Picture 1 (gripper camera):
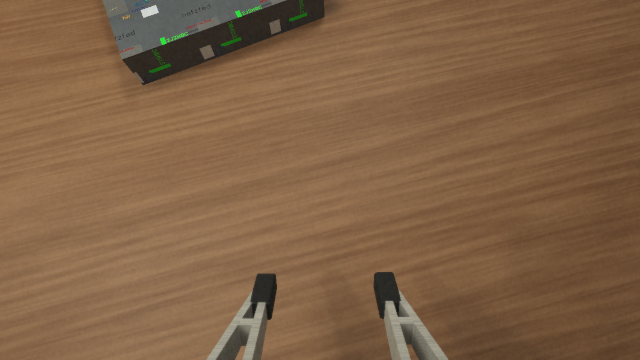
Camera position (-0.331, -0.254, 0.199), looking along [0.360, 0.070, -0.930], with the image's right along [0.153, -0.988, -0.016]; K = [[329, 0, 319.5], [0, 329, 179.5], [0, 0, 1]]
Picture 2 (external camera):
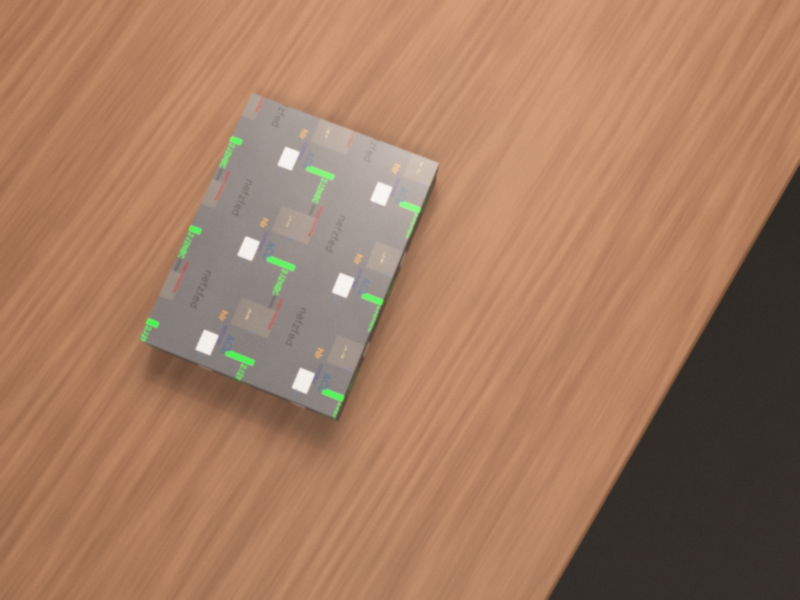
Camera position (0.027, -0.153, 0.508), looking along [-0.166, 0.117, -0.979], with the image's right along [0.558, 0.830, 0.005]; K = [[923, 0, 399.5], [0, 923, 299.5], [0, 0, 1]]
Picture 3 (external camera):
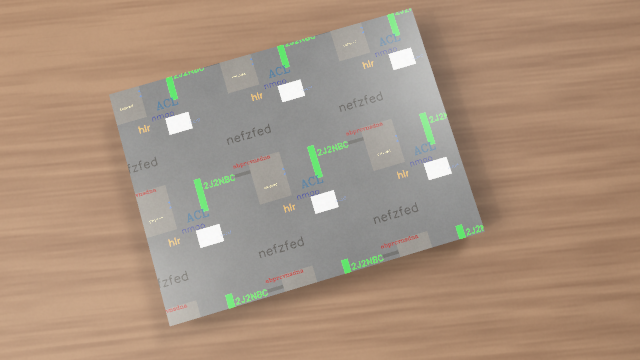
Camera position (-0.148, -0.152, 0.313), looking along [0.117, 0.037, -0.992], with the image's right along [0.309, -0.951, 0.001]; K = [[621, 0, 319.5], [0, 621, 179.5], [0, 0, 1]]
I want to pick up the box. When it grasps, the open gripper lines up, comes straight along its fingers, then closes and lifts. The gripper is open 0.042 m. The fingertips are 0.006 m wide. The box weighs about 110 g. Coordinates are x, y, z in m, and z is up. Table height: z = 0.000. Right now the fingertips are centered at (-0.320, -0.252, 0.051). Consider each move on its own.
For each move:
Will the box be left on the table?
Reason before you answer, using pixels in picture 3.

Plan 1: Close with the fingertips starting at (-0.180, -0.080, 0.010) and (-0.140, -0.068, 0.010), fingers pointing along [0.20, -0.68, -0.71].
Open fingertips: (156, 273) and (161, 186)
Their height above the table: 0.010 m
Way in: a finger hits the box at (129, 166).
Answer: Yes

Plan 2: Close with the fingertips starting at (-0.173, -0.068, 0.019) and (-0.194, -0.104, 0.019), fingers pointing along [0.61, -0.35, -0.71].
Open fingertips: (132, 250) and (190, 318)
Their height above the table: 0.019 m
Way in: a finger hits the box at (186, 321).
Answer: Yes
